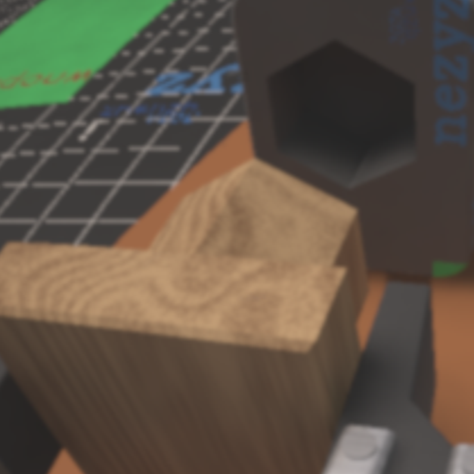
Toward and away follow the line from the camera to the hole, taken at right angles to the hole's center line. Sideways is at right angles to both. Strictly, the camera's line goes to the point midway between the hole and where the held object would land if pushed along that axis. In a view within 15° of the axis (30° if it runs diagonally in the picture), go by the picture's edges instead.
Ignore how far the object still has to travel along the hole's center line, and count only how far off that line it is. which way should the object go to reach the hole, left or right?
left
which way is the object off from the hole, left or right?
right
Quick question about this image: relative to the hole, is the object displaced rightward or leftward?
It's displaced rightward.
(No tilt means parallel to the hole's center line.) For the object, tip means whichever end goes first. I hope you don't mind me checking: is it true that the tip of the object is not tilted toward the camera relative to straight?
No
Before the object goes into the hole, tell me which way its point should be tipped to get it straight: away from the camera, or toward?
Away
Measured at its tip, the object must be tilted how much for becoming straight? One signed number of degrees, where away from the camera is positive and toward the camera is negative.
+4.1°
